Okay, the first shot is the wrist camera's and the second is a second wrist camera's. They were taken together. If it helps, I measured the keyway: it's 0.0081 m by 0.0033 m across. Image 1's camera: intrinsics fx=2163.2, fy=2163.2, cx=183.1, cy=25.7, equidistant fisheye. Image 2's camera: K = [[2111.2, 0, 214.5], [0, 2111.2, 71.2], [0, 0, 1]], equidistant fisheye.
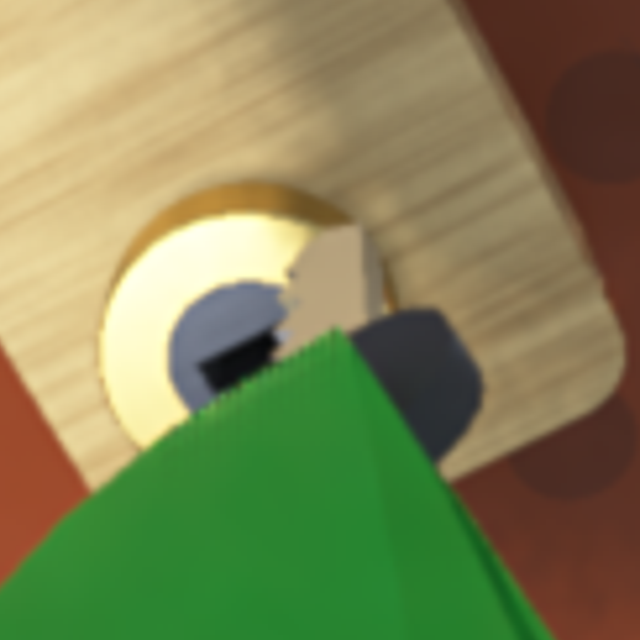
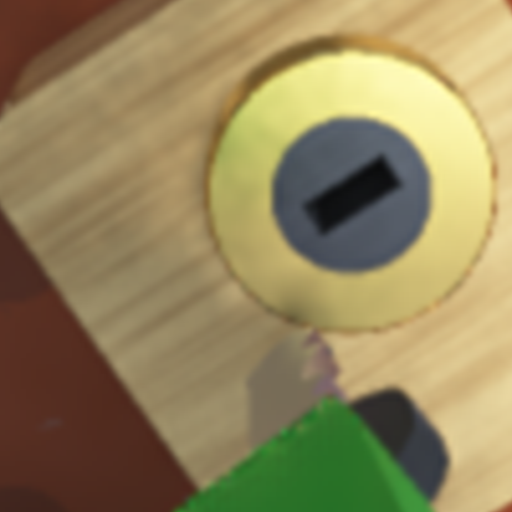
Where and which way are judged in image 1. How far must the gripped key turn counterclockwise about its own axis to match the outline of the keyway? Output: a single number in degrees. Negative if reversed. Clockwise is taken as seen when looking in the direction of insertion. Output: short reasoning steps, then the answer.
Across its leading end, its midline runs from (313, 259) to (339, 243)
Matched to the keyway, that would run from (313, 258) to (340, 245)
So it's rolled about 5° counterclockwise
Answer: -5
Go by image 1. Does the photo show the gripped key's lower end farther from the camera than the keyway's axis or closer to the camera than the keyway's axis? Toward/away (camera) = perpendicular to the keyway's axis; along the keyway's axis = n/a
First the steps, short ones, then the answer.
Image 1: leading end at (326, 251), keyway at (249, 358)
Image 2: leading end at (293, 352), keyway at (352, 195)
Let g be the gap along the axis, d the offset away from image 1's camera, and s the offset to the right in image 1
s ≈ 5.6 mm
In image 1 it looks -8.5 mm out along the axis: 0.36 g + 0.93 d - 0.04 s = -8.5
In image 2 it looks 11.1 mm out along the axis: 0.24 g - 0.95 d - 0.22 s = 11.1
Solving: g = 6.4 mm, d = -11.4 mm
Answer: closer
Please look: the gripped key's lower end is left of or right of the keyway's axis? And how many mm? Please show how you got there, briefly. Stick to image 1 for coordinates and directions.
Leading end at (326, 251), keyway at (249, 358)
Gap along the axis ≈ 6.4 mm
Pushed straight in, it lands at (326, 225)
Its miss has a component of 71.3 px right
Scale that way ≈ 12.71 px/mm
Offset = 71.3 / 12.71 = 5.6 mm
Answer: 5.6 mm right
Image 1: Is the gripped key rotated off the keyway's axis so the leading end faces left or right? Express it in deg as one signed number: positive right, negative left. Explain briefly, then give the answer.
Leading end at (326, 251)
10 mm back along its center line: (327, 296)
If it were straight, that would be at (327, 296)
The difference has a component of 0.0 px right
At about 14.14 px/mm, that's 0.0 / 14.14 = 0.0 mm
Its tail end leans asin(0.0 / 10) = 0° that way
Answer: 0
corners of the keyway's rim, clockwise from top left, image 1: (195, 363), (285, 319), (304, 353), (215, 397)
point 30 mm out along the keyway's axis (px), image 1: (236, 521)
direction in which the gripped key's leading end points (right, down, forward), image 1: [0.06, -0.22, 0.97]
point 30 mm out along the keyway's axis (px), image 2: (379, 294)
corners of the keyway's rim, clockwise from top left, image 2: (300, 205), (382, 152), (404, 184), (321, 237)
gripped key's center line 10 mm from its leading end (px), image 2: (298, 391)
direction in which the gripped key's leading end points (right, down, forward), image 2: [0.00, -0.17, 0.98]
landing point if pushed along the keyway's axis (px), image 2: (290, 329)
